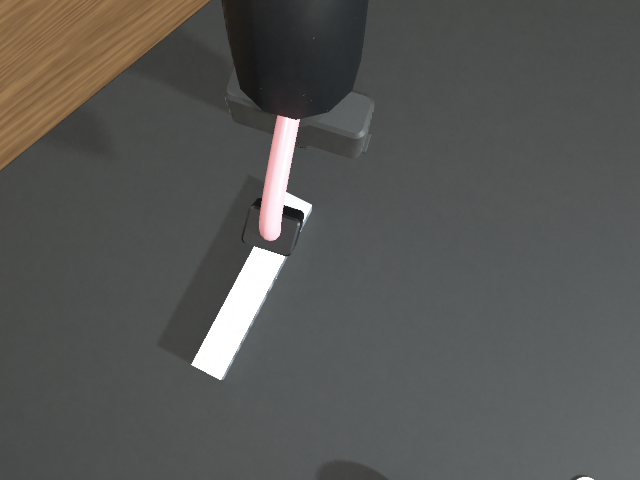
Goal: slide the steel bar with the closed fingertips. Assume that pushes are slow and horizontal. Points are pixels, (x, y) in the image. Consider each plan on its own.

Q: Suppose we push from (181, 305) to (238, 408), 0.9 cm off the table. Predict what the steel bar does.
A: It slides, and turns counterclockwise by about 20° (seen from above).

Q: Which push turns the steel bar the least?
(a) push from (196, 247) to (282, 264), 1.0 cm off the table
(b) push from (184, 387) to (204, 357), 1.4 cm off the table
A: (b)

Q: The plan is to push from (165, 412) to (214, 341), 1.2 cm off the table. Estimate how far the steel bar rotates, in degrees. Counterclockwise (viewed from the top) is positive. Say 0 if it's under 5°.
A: 0

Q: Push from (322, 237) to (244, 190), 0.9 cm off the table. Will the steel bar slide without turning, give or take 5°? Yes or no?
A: No

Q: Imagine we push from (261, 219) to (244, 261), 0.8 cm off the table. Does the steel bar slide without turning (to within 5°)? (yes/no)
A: yes

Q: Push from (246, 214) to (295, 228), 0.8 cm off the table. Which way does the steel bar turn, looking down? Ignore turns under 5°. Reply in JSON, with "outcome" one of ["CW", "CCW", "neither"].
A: {"outcome": "CW"}

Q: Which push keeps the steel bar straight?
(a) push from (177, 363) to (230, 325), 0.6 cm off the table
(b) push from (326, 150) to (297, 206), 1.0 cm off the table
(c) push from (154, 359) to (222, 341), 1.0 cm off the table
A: (b)

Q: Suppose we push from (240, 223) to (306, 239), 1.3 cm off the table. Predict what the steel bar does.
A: It slides, and turns clockwise by about 25° (seen from above).

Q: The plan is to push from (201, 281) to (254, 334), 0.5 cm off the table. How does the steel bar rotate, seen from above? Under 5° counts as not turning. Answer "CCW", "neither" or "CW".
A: CCW

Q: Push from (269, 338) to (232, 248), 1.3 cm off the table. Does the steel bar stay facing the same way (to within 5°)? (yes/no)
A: no
